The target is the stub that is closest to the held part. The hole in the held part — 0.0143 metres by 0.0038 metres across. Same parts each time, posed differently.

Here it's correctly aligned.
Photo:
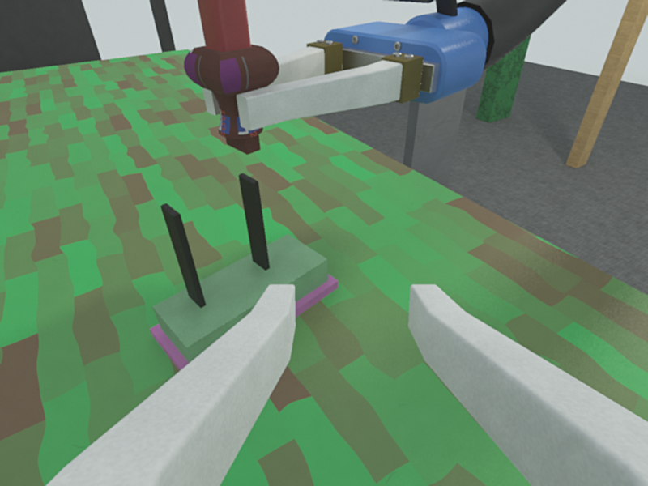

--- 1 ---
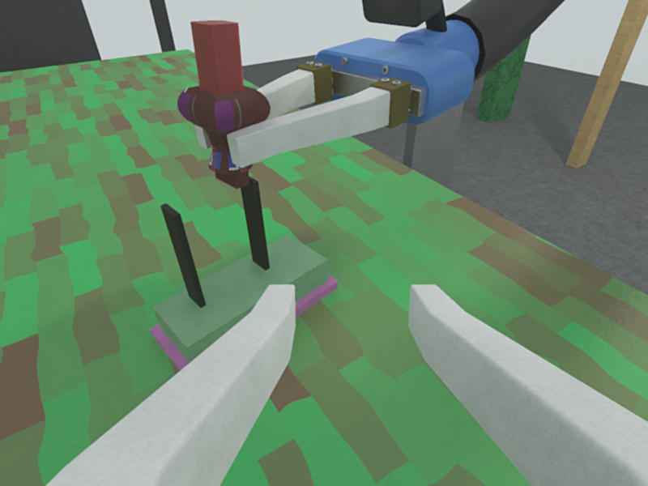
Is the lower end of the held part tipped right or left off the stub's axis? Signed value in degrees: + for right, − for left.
-3
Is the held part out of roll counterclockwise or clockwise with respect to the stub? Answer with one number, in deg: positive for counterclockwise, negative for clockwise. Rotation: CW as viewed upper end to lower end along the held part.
3
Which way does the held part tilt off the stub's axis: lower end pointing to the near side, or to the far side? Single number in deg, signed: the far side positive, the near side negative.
-2
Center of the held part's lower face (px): (232, 181)

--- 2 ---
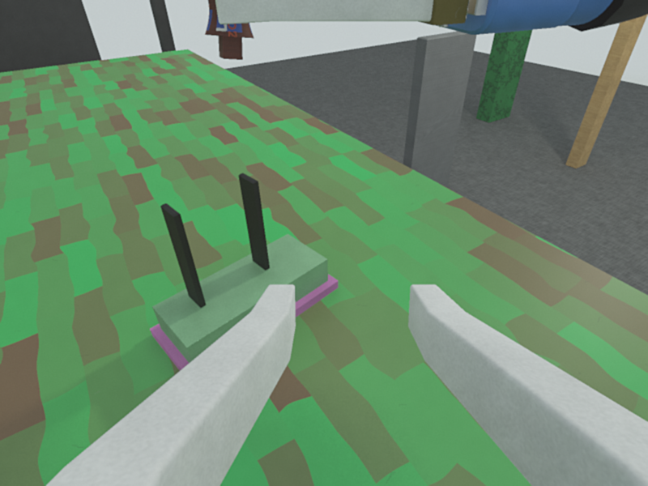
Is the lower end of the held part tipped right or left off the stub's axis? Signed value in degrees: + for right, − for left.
-7
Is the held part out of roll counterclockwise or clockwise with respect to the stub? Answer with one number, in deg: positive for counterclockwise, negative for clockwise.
-25
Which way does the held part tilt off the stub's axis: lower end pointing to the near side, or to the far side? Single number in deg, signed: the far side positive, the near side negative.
-9
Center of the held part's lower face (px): (230, 58)

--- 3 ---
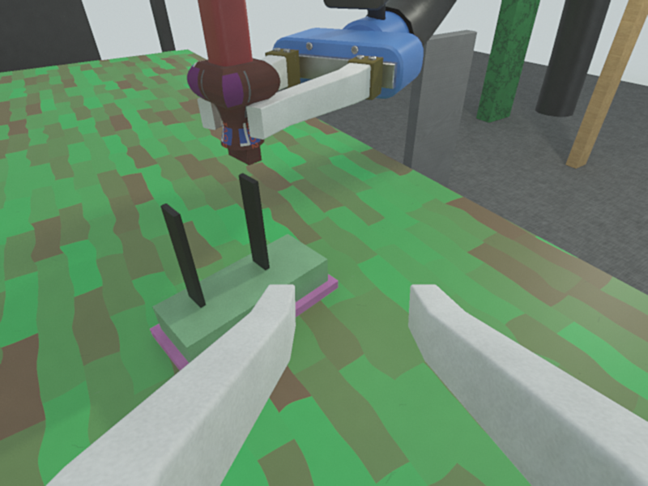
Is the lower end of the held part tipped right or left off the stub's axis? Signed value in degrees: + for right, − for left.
0
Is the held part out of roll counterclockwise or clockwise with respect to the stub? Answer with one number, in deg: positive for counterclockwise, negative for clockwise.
0
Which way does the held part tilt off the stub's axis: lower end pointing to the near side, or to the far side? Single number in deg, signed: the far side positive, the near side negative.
0
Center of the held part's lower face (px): (245, 157)

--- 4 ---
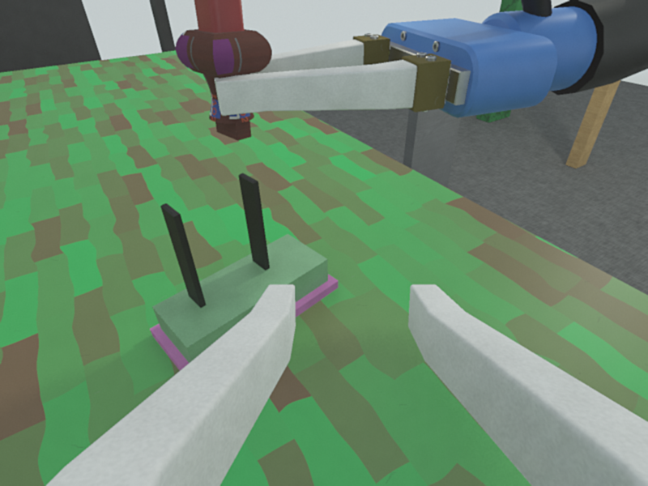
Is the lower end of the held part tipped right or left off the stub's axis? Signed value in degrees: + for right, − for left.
-2
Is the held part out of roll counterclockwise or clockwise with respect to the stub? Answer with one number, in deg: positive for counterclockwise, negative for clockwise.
2
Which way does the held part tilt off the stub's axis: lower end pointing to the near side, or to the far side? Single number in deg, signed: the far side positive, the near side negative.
-3
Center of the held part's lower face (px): (233, 134)
